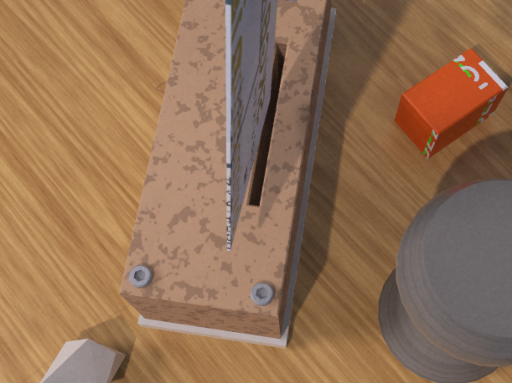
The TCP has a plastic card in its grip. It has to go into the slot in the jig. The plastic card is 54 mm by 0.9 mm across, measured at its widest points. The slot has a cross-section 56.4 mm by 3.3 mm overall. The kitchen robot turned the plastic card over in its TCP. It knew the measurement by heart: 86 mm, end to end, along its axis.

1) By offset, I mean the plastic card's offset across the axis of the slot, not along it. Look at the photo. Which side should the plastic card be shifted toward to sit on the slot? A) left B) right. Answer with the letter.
B
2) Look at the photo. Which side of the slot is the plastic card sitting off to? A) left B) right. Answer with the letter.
A
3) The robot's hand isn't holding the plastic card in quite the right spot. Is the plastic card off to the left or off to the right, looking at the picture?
It's off to the left.
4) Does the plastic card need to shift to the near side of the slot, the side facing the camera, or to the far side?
far
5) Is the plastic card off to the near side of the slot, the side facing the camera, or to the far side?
near
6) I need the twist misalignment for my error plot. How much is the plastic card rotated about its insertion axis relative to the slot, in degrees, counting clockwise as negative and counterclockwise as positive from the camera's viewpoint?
-2.5°
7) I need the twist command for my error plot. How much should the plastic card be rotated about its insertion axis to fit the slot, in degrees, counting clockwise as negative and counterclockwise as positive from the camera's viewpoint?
2.5°
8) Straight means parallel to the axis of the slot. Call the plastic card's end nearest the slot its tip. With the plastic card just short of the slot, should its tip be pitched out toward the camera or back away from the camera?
Back away from the camera
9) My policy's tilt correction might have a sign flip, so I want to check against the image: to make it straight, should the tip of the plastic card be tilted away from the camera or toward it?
The tip should be tilted away from the camera.
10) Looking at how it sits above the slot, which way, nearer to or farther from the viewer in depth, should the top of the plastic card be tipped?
Toward the viewer
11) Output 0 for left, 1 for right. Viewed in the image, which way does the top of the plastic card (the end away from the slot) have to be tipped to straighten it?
0
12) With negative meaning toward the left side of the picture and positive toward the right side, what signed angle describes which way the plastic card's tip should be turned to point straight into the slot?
+5.9°
